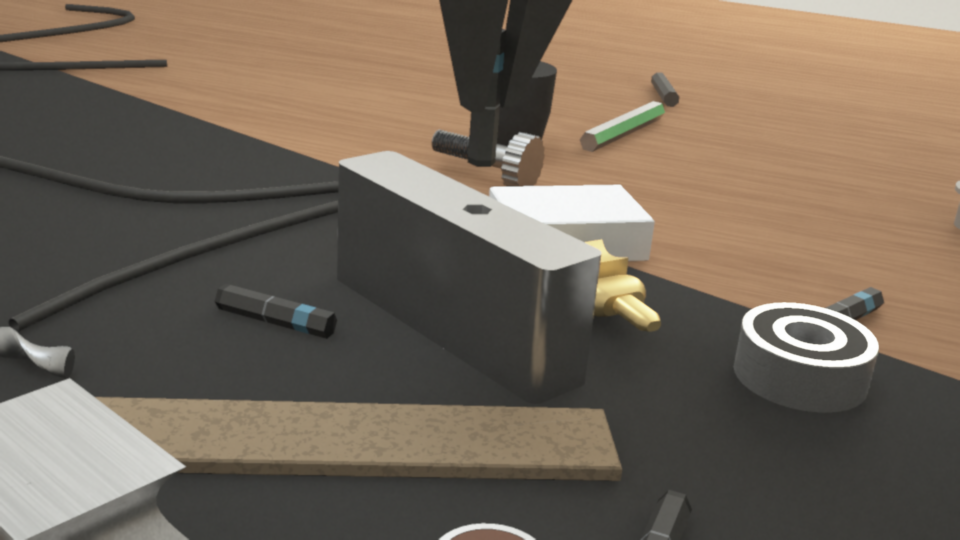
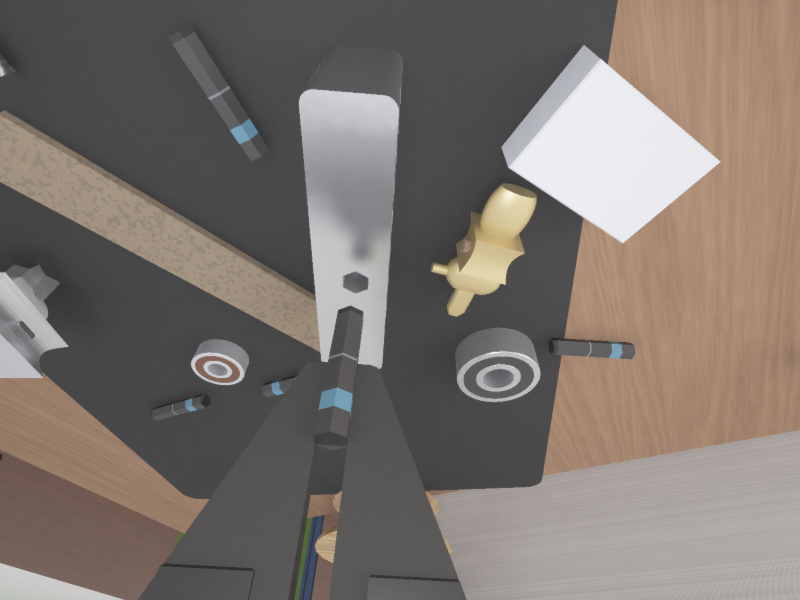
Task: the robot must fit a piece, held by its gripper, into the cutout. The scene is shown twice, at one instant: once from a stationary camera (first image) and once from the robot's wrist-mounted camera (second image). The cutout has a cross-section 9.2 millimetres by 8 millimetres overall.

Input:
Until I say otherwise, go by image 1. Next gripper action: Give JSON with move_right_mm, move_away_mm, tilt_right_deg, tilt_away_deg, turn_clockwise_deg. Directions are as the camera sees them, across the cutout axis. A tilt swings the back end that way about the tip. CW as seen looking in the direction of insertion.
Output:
{"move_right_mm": -0.2, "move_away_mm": -0.2, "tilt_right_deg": 0, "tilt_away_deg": 0, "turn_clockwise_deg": 0}
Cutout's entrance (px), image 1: (477, 209)
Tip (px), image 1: (481, 162)
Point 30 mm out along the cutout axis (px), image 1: (484, 111)
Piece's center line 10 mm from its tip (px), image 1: (483, 129)
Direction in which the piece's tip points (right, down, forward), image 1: [-0.07, 0.90, 0.42]
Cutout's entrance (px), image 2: (355, 282)
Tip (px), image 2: (350, 315)
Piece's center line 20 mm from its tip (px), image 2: (341, 371)
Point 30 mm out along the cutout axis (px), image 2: (343, 357)
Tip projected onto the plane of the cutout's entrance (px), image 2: (356, 282)
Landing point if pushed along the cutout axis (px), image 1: (477, 209)

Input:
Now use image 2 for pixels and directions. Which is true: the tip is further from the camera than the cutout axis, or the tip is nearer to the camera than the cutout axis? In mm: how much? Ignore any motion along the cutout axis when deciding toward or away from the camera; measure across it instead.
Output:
0 mm
